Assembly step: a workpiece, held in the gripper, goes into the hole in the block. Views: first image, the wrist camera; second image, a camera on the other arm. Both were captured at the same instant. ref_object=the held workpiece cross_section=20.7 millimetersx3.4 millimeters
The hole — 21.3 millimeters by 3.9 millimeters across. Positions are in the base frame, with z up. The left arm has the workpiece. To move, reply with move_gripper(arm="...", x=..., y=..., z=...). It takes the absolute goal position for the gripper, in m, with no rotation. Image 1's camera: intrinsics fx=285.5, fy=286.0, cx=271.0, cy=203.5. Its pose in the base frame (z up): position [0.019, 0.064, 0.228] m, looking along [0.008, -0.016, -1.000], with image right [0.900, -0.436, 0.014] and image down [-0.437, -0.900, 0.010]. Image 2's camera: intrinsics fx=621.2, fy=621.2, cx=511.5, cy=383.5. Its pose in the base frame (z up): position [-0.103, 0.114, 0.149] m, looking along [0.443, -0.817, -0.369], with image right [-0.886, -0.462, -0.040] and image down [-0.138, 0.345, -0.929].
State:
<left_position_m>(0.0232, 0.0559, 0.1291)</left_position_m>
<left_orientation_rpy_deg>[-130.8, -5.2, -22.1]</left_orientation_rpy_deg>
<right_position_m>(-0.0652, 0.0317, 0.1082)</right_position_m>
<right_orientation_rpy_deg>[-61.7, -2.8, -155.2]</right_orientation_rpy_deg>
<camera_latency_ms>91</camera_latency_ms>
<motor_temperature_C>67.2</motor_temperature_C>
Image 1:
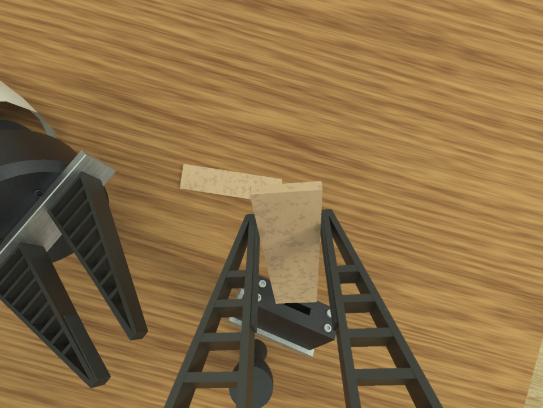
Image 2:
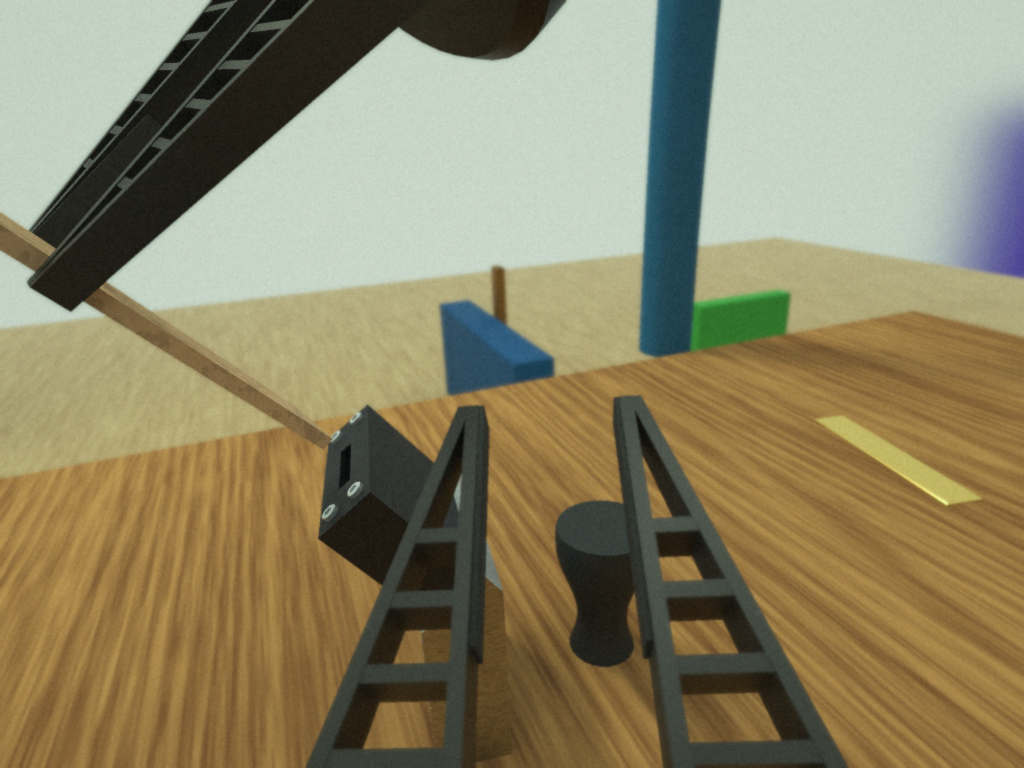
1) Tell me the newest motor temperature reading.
67.2 C
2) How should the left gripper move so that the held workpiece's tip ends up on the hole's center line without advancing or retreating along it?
move_gripper(arm="left", x=0.0264, y=0.0555, z=0.1274)
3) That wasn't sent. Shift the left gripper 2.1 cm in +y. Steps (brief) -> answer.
Now at (0.0232, 0.0559, 0.1291)
Move by (0.0000, 0.0210, 0.0000)
x: 0.0232 + 0.0000 = 0.0232
y: 0.0559 + 0.0210 = 0.0769
z: 0.1291 + 0.0000 = 0.1291
Answer: move_gripper(arm="left", x=0.0232, y=0.0769, z=0.1291)
